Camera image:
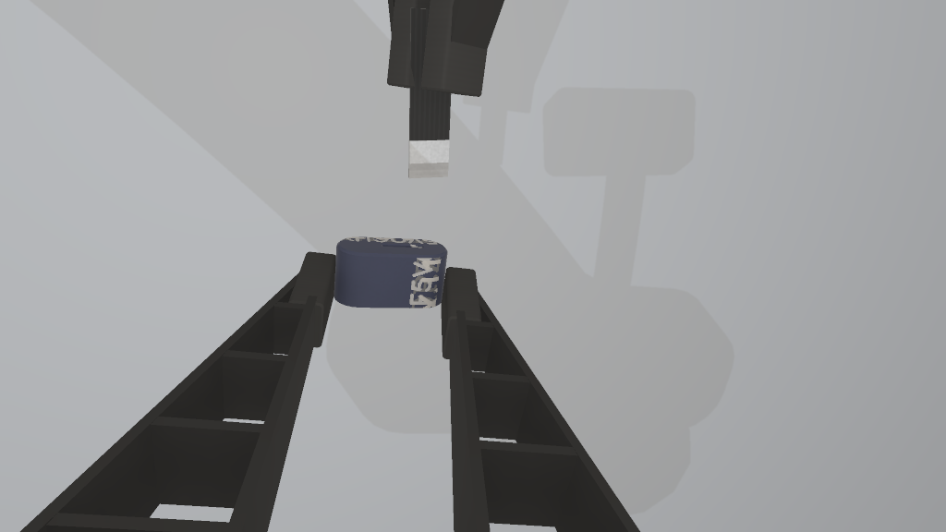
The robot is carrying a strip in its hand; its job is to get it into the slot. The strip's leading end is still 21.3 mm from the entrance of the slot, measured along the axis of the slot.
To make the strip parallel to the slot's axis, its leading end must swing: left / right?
left

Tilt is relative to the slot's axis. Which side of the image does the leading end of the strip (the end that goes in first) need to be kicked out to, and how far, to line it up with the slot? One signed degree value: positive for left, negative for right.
4°

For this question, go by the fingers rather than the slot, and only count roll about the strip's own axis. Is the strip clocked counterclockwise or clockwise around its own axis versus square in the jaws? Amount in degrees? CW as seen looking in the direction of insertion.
26° clockwise

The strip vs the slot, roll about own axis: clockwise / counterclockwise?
counterclockwise

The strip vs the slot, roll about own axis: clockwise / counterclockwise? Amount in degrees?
4° counterclockwise

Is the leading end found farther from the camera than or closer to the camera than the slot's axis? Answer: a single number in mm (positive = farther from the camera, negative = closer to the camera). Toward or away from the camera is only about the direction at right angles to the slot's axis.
-3.6

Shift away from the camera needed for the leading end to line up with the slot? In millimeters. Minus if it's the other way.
3.6

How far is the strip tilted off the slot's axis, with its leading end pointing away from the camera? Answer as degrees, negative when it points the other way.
4

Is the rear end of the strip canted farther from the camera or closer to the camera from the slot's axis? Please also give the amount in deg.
4° closer

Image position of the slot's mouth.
[402, 245]

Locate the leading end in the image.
[428, 177]

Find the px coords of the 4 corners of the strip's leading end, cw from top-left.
[408, 177], [447, 175], [448, 176], [409, 178]

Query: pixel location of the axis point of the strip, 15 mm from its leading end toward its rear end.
[429, 120]

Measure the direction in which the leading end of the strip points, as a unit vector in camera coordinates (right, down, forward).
[-0.05, 0.90, 0.43]

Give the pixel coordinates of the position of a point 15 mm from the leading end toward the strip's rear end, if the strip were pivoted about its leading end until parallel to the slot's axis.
[434, 120]

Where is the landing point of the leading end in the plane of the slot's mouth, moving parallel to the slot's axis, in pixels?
[420, 251]
